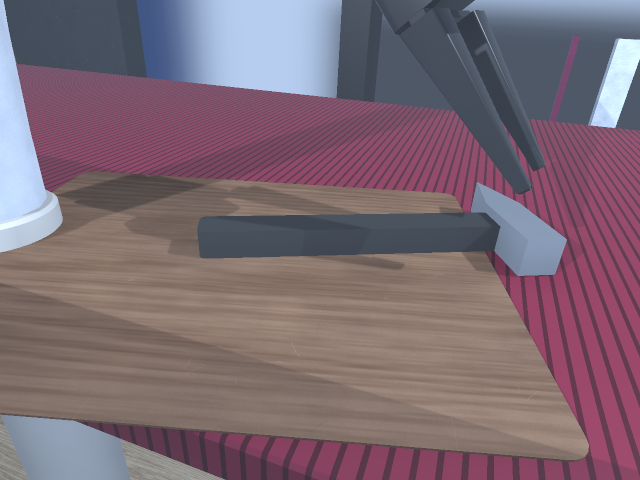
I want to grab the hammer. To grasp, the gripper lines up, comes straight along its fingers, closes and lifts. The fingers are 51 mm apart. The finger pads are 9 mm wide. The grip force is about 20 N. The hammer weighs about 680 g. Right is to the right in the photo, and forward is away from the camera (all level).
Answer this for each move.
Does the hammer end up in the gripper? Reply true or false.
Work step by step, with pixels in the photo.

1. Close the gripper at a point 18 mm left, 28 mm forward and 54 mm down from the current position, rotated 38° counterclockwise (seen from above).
Open fingertips: (465, 215) and (492, 244)
Their height above the table: 13 mm
Way in: clear.
The fingers overlap it by 15 mm from their tips.
Width at the pads: 26 mm
Once gripped, the pads press on it head-on.
Weight: about 680 g
Center of mass: (491, 229)
The pads can hold that.
Answer: true
